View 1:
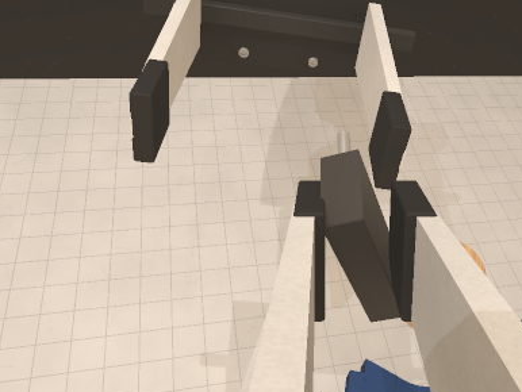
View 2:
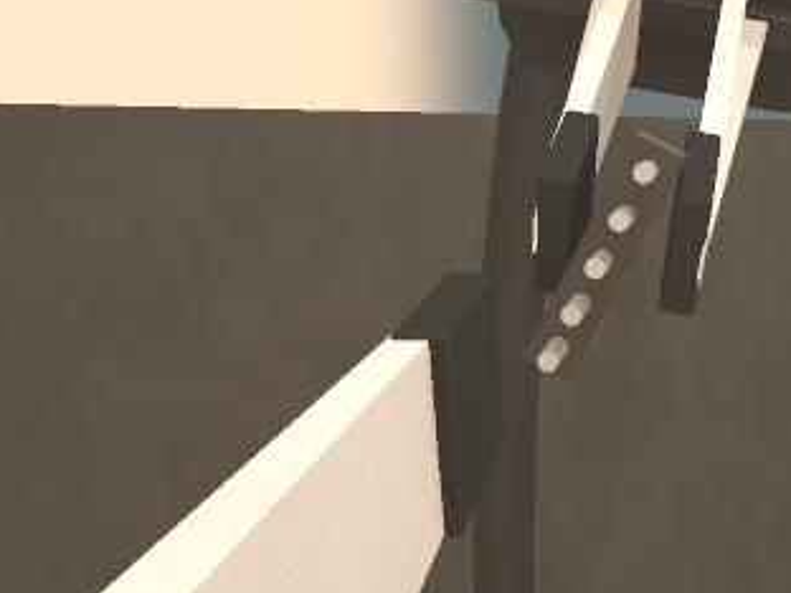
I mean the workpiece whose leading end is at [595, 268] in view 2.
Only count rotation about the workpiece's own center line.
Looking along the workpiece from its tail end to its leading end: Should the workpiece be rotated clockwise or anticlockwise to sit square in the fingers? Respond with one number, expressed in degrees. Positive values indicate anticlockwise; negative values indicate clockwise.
-18
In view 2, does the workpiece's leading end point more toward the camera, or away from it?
toward
